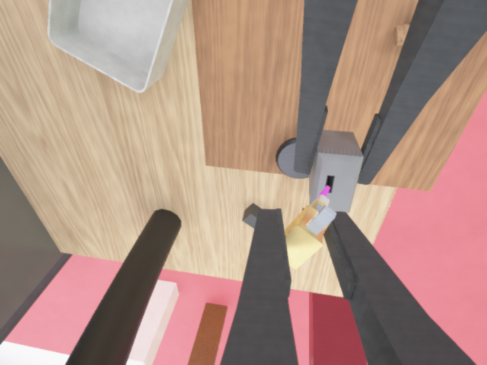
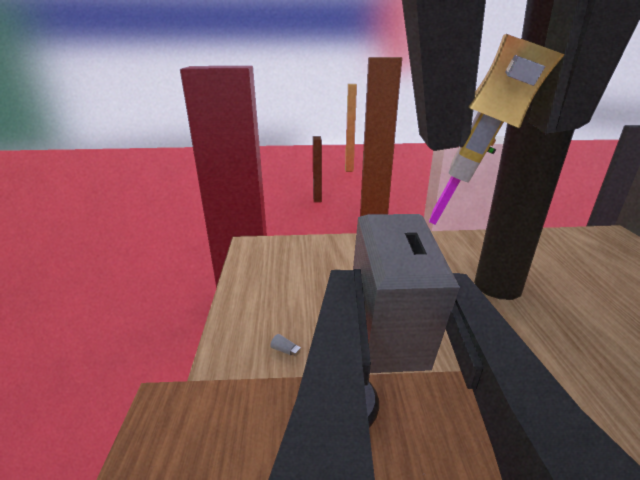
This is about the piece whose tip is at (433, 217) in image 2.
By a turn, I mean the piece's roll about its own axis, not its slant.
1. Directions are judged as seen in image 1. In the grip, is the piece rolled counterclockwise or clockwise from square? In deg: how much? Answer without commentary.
Clockwise, 26.3°

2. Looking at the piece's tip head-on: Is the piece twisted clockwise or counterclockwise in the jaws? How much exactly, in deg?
Counterclockwise, 26.3°

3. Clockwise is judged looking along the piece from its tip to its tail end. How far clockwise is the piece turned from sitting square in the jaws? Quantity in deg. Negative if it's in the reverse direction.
-26.3
